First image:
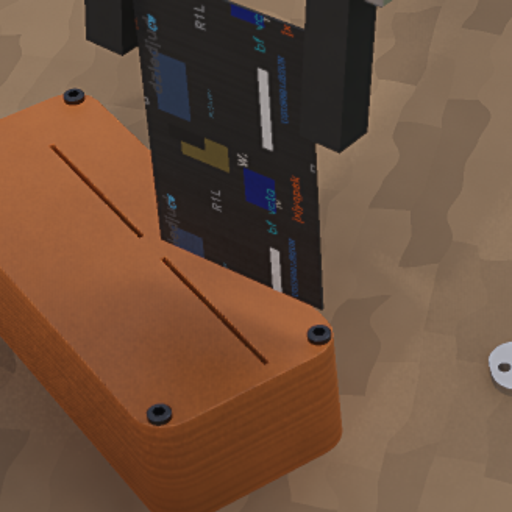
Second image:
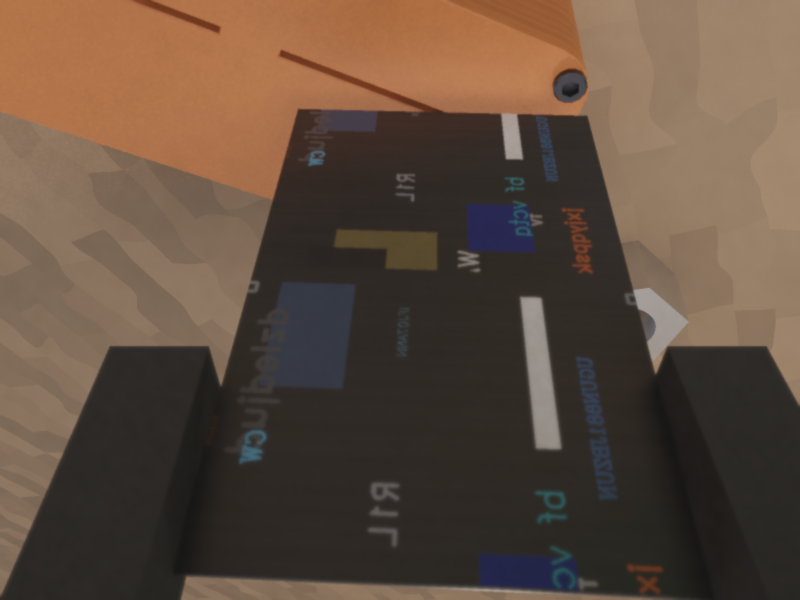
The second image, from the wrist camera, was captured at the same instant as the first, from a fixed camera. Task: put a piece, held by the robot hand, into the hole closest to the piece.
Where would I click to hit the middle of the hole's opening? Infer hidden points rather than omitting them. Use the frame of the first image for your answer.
[213, 308]
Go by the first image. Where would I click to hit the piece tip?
[240, 274]
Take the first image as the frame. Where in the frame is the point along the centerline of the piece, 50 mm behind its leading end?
[228, 120]
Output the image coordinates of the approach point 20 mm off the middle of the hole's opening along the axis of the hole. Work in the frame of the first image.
[204, 252]
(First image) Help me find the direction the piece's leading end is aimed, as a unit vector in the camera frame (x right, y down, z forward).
[0.00, 0.72, 0.69]
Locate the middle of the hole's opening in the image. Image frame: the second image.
[408, 102]
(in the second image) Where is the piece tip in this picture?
[441, 113]
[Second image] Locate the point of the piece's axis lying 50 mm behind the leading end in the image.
[440, 314]
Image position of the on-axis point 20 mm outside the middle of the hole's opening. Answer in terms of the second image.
[402, 163]
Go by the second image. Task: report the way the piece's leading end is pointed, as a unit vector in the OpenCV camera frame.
[0.05, -0.74, 0.67]
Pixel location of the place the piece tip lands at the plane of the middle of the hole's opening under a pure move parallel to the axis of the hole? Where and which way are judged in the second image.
[443, 80]
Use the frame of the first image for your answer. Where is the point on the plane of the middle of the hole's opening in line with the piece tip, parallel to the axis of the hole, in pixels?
[245, 306]
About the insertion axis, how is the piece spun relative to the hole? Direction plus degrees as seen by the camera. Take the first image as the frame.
CCW 21°
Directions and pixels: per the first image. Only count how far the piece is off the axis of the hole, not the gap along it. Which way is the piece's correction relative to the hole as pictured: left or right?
Left
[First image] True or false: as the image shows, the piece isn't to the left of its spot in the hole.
True
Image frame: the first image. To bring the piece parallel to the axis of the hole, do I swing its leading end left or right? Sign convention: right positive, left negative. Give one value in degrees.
2
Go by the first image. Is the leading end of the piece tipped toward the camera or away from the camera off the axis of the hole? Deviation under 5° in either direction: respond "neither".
neither
